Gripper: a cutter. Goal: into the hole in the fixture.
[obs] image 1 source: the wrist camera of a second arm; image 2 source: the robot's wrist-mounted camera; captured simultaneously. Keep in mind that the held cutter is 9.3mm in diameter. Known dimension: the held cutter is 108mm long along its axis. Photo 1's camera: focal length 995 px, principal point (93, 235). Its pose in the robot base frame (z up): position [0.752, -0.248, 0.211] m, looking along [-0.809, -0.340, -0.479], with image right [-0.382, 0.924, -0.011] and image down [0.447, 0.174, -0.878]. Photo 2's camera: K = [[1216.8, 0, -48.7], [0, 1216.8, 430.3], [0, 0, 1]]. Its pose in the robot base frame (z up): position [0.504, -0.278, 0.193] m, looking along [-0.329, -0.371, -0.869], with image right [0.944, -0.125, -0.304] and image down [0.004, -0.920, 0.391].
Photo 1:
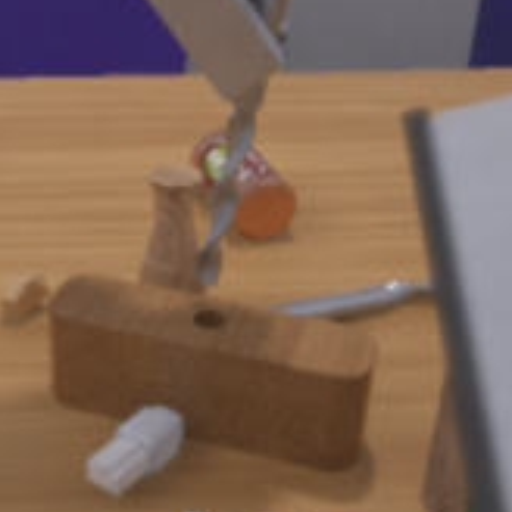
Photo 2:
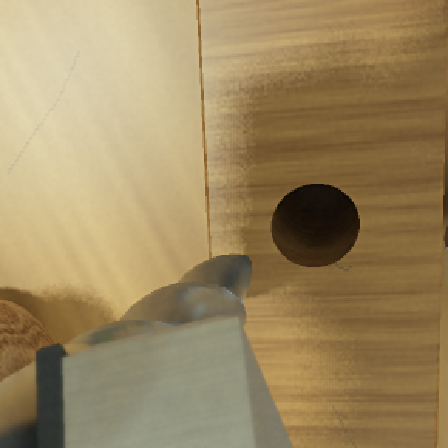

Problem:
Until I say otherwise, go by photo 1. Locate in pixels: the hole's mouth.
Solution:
(210, 319)

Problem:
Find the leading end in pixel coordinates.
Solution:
(203, 280)

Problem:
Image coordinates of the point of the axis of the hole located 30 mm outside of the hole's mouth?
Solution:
(214, 236)

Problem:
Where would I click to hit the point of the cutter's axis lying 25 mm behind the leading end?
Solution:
(220, 211)

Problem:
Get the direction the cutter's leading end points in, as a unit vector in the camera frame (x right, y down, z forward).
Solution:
[-0.16, 0.88, 0.45]

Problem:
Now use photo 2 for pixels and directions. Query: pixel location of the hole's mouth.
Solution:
(315, 226)

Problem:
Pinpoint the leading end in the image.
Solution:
(229, 288)

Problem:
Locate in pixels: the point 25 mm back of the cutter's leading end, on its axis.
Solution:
(183, 324)

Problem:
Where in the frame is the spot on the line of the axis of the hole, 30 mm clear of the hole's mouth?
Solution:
(302, 296)

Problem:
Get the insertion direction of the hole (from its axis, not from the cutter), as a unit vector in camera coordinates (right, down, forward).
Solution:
[0.30, -0.39, 0.87]

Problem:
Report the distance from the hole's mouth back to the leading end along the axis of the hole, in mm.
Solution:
7.8

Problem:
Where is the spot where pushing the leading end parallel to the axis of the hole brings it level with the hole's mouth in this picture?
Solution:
(236, 271)

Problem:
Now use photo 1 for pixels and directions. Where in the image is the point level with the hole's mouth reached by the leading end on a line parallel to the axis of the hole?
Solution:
(202, 300)

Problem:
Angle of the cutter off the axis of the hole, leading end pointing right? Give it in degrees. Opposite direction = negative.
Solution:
-9

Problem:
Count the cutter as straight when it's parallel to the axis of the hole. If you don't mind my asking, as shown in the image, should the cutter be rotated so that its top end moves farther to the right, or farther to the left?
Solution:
Its top end should move 9° farther to the left.

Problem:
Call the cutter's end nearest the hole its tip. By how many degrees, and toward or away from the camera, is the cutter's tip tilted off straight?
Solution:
3 degrees, toward the camera.

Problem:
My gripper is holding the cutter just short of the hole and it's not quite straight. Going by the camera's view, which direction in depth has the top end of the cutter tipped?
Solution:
Away from the camera

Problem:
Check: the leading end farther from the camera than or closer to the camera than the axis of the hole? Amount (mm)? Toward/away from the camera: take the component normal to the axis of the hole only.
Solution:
11.0 mm farther

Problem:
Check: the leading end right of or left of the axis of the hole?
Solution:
Left

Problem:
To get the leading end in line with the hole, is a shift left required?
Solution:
No
